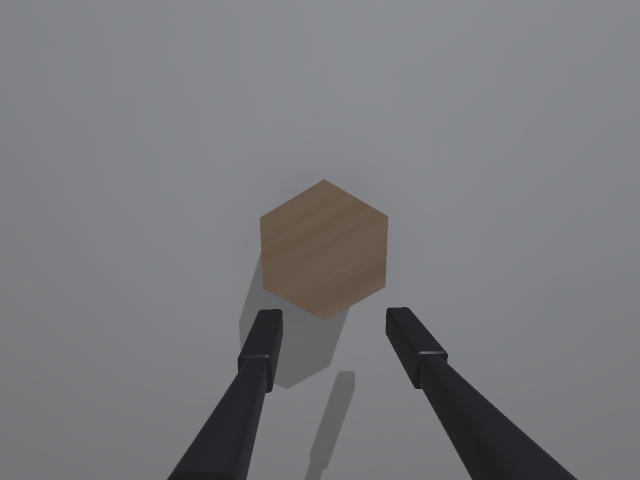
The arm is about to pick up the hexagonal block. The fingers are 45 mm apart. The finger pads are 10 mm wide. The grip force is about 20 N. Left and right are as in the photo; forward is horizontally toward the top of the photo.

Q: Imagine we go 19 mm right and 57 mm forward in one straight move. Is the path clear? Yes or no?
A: No
